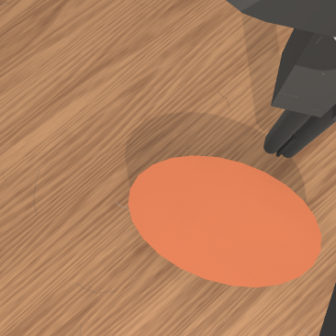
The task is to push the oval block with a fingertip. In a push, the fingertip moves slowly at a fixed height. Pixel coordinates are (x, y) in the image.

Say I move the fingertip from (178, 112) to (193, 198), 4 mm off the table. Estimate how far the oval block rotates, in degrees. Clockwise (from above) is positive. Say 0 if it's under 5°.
-12
